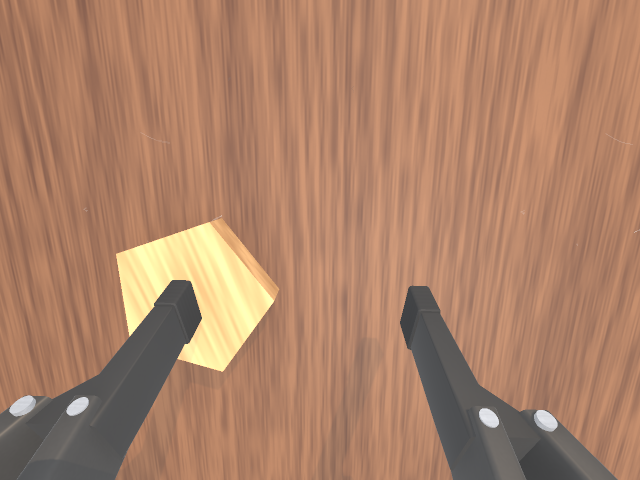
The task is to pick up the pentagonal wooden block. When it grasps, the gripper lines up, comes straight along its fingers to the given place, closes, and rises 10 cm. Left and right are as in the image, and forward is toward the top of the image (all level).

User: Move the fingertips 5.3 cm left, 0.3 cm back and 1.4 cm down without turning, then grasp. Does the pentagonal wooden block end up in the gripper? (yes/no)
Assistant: yes

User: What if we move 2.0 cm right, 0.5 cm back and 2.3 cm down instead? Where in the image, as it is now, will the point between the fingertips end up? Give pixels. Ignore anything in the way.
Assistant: (340, 293)

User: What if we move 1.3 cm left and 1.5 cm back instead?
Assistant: (273, 331)

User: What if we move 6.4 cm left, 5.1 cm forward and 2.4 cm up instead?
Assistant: (103, 192)

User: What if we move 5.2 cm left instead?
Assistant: (189, 302)
